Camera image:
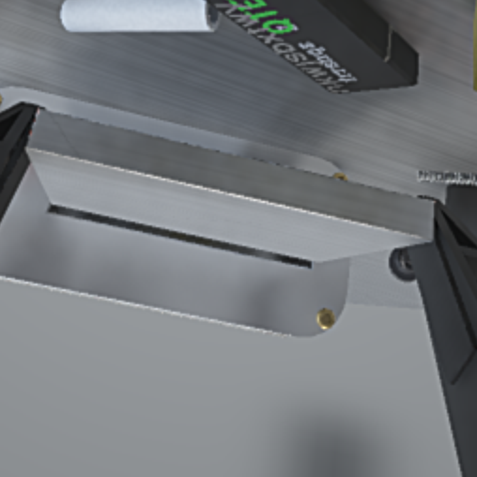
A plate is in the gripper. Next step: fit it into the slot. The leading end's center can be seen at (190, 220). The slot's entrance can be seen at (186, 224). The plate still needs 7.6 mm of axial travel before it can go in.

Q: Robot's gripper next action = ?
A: It's lined up and straight, so push it straight in.

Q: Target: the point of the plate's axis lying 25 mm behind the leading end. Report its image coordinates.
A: (206, 206)

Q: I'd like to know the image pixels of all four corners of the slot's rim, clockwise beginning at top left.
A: (58, 178), (315, 235), (311, 268), (48, 211)

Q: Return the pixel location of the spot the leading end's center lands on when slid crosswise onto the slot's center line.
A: (190, 220)

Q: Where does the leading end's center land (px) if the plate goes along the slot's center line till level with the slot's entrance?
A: (187, 223)
